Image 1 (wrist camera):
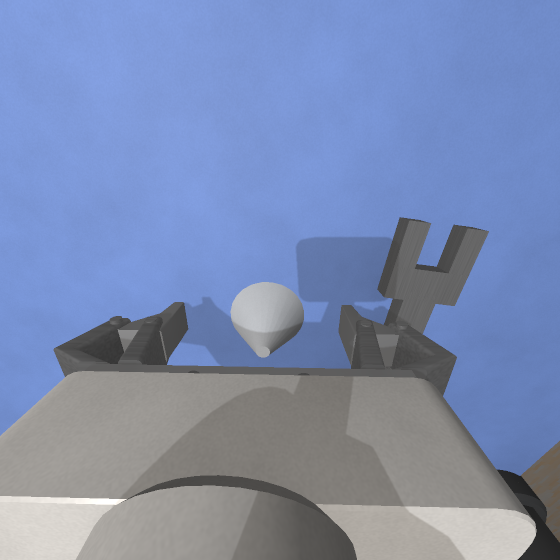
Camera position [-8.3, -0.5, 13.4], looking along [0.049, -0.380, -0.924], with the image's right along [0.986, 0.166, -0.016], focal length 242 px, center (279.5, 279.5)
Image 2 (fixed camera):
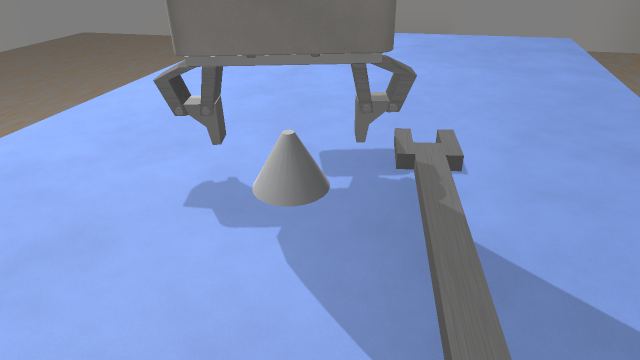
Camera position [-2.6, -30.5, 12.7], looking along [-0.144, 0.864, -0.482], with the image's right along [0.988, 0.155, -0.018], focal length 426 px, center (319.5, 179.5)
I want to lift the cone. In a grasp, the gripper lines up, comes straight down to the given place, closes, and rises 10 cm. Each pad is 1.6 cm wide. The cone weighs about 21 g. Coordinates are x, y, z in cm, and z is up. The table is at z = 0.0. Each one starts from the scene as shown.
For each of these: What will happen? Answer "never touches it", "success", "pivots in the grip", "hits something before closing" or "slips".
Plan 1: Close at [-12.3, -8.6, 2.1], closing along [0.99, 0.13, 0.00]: hits something before closing
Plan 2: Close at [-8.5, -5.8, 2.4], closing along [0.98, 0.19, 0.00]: never touches it
